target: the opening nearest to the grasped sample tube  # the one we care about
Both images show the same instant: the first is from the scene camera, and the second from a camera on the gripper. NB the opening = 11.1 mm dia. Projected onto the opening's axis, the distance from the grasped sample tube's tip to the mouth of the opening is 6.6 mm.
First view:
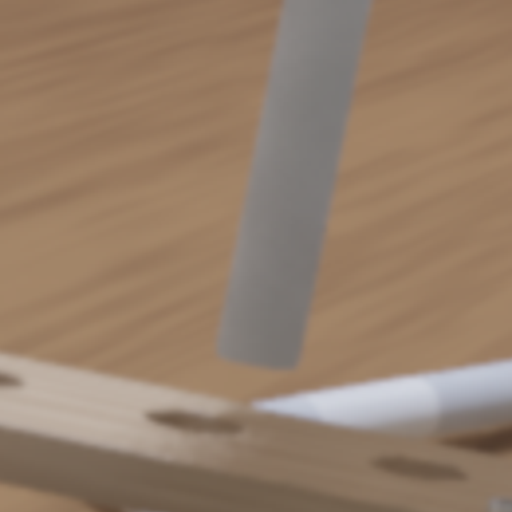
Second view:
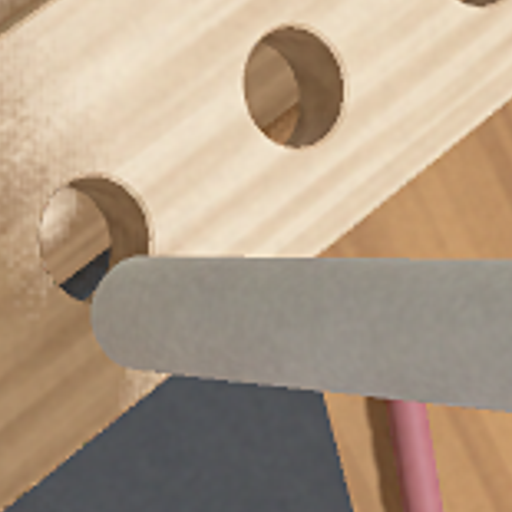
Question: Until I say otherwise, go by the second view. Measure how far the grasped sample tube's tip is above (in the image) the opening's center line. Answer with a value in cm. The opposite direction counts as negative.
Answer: -0.65
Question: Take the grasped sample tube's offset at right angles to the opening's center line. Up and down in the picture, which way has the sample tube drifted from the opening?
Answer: Down
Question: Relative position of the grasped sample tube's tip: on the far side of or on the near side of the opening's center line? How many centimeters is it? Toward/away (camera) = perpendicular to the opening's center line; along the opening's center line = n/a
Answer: near side, 0.16 cm
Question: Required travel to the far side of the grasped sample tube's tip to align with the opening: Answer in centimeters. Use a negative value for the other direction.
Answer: 0.16
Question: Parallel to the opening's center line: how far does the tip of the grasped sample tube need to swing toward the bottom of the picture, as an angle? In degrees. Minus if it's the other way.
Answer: 5
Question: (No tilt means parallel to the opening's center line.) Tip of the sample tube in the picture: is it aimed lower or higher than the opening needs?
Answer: higher
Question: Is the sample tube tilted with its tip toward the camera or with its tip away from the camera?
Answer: It's tilted 2° with its tip toward the camera.
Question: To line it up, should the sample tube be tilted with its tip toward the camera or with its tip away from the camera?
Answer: Tilt it 2° with its tip away from the camera.
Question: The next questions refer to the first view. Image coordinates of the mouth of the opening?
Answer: x=195, y=420
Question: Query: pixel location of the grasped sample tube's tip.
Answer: x=256, y=363
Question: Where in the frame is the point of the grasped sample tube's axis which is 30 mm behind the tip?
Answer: x=308, y=96
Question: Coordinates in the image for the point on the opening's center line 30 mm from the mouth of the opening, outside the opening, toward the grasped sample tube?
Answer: x=238, y=153
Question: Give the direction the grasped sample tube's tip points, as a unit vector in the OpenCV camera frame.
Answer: [-0.19, 0.98, -0.02]
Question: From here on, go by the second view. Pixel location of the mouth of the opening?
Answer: x=97, y=239
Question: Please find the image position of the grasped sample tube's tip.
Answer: x=133, y=312
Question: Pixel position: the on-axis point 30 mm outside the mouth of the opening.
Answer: x=330, y=200
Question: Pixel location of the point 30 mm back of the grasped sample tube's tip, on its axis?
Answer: x=407, y=329
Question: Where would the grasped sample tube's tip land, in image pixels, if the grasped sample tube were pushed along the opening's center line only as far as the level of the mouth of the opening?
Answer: x=90, y=316
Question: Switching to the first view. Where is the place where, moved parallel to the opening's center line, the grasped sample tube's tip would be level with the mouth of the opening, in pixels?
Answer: x=246, y=421
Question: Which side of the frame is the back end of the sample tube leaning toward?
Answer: Right
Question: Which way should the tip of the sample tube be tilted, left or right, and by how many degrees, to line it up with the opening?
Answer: Right, 2 degrees
